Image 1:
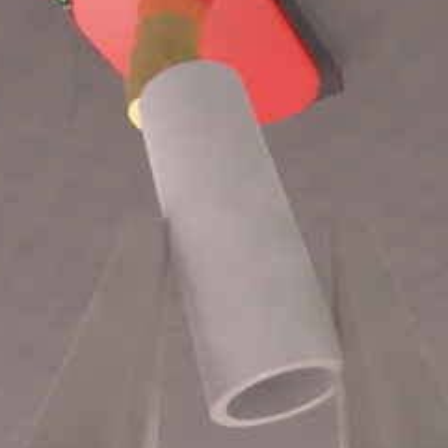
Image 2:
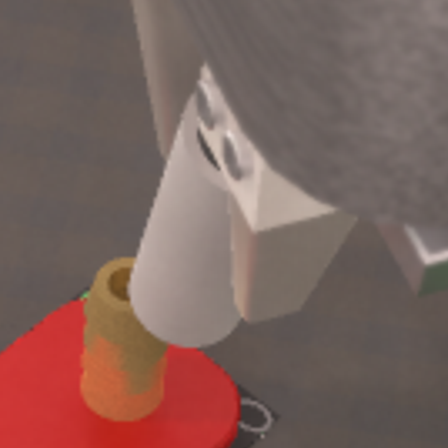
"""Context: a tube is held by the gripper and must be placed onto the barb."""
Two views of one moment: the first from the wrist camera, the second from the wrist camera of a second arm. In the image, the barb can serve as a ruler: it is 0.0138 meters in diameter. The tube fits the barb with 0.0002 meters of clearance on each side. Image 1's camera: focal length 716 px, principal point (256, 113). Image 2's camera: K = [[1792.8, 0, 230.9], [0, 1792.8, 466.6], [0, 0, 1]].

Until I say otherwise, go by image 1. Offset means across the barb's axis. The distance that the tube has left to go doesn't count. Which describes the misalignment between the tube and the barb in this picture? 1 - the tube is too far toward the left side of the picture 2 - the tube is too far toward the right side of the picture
2

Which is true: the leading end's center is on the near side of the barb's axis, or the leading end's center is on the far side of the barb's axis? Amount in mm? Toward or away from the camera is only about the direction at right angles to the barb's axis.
7.7 mm to the near side

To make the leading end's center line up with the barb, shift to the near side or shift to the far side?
far side

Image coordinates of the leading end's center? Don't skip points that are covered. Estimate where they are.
(191, 99)

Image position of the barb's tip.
(159, 115)

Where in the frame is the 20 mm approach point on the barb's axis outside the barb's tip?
(148, 210)

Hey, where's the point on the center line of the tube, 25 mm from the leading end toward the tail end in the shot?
(229, 223)

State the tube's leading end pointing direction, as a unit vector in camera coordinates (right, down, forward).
[-0.28, -0.73, 0.63]

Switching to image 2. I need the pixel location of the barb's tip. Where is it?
(130, 284)

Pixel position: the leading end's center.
(187, 293)

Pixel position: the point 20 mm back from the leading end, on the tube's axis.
(210, 236)

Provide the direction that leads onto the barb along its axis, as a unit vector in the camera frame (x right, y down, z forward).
[-0.09, 0.55, 0.83]

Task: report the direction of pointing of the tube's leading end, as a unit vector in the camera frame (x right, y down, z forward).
[-0.19, 0.31, 0.93]

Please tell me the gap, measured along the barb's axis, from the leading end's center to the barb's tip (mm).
2.6

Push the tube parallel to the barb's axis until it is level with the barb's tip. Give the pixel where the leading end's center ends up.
(186, 303)

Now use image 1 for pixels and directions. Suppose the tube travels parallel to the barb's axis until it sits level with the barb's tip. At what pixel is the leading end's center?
(192, 88)

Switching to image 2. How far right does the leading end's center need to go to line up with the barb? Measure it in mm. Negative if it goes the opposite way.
-8.8

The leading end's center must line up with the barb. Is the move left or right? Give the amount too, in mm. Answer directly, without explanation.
8.8 mm left
